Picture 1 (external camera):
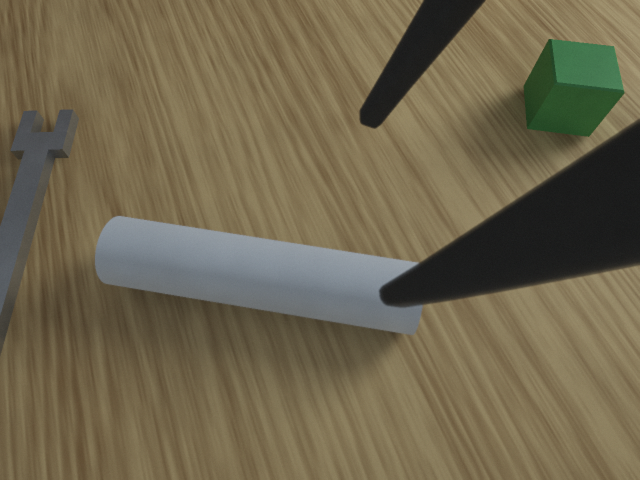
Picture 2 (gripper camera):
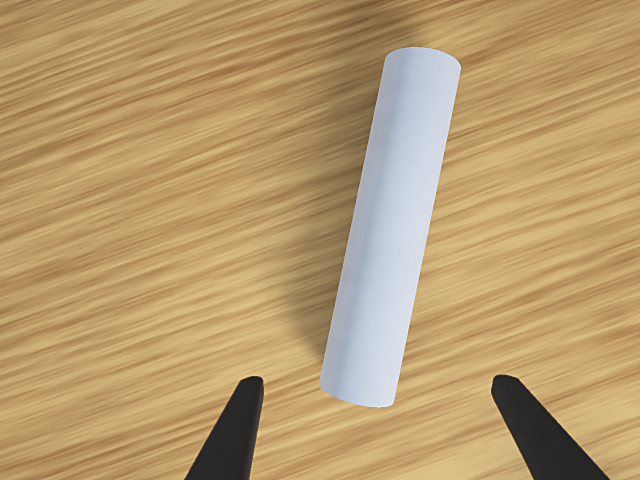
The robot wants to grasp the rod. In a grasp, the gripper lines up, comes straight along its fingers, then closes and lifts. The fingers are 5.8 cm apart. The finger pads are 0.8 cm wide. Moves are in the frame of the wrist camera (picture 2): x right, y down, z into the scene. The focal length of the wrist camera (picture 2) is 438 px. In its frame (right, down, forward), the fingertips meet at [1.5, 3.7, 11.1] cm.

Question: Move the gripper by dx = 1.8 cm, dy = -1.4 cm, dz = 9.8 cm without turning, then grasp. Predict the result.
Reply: It's held firmly, and lifts cleanly.

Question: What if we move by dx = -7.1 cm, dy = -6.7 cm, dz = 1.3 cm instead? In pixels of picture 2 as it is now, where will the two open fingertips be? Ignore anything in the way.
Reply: [20, 135] and [223, 133]

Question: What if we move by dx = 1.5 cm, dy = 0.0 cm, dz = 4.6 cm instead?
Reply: [321, 343] and [483, 342]

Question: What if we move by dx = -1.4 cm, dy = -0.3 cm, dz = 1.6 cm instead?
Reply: [221, 359] and [421, 357]

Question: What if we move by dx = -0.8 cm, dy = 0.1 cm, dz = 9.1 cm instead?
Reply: [271, 322] and [397, 321]
